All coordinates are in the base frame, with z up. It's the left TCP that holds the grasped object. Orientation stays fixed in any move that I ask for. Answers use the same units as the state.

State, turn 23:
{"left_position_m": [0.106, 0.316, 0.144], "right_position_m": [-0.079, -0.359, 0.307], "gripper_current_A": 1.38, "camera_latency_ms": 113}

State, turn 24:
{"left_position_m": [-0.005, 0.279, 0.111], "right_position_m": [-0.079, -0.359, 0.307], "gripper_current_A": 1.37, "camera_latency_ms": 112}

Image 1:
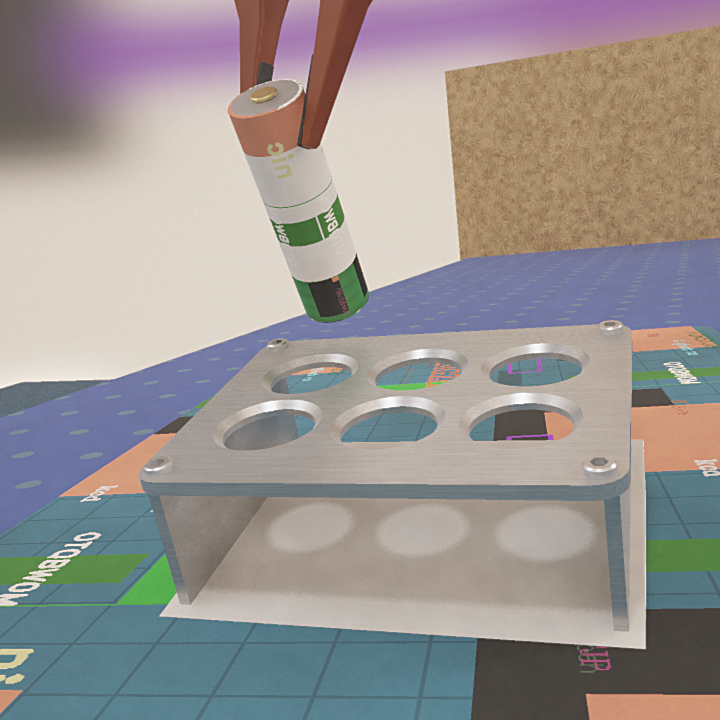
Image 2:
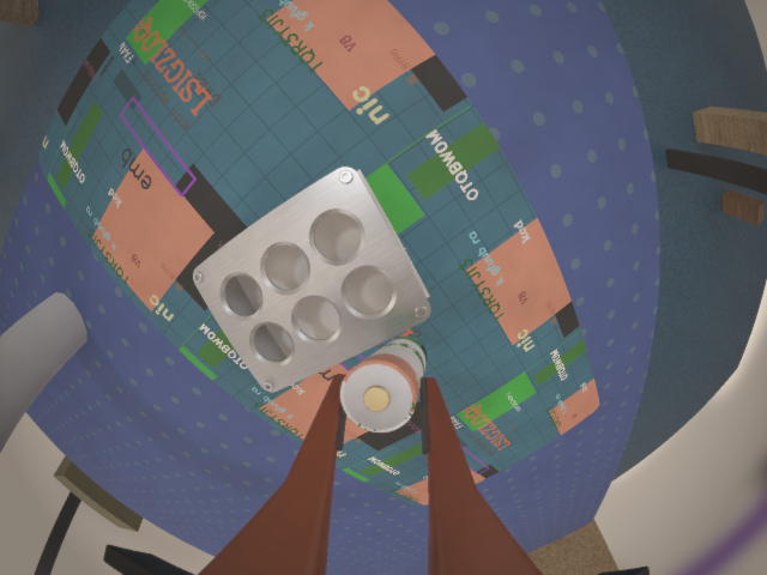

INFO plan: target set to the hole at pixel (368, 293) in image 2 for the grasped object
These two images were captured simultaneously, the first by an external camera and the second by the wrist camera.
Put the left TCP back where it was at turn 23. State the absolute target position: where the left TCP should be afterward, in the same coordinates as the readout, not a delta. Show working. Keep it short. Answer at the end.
Now at [-0.005, 0.279, 0.111]
Move by [0.111, 0.037, 0.033]
x: -0.005 + 0.111 = 0.106
y: 0.279 + 0.037 = 0.316
z: 0.111 + 0.033 = 0.144
Answer: [0.106, 0.316, 0.144]
